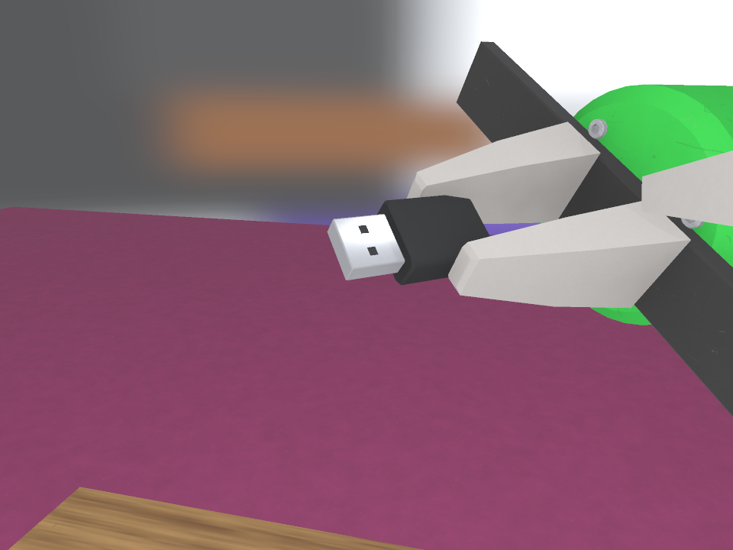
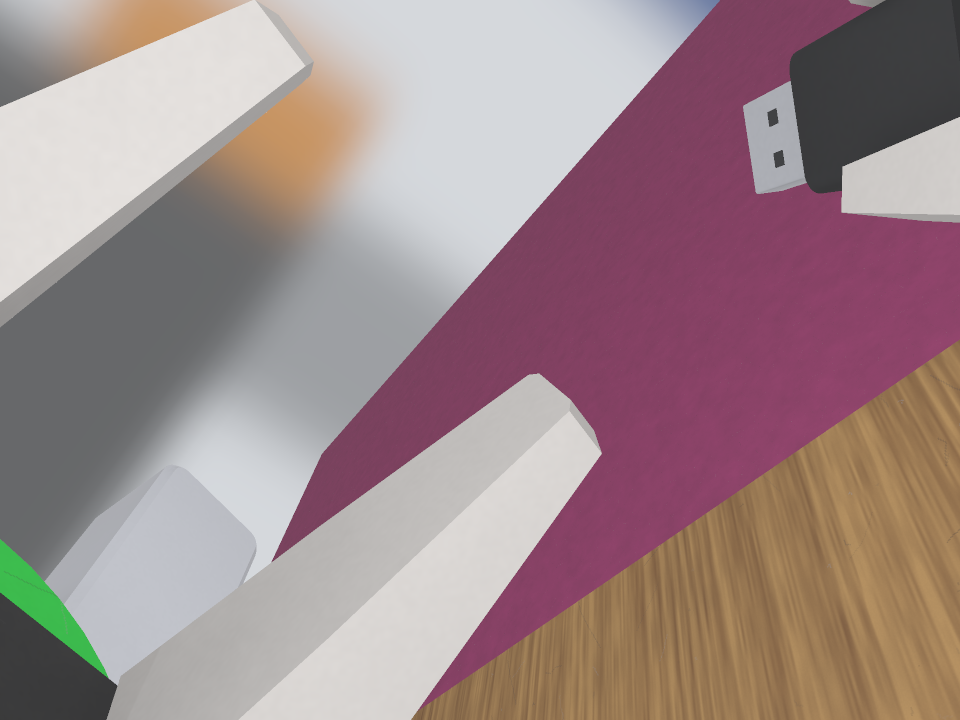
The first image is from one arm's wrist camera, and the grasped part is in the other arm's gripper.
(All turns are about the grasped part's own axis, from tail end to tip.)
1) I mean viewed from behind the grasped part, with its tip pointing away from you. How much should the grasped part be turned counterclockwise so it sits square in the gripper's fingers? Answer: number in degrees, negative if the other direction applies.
-12
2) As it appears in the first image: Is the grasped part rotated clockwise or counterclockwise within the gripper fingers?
Clockwise
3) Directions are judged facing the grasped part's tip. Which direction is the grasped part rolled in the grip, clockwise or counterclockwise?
Clockwise
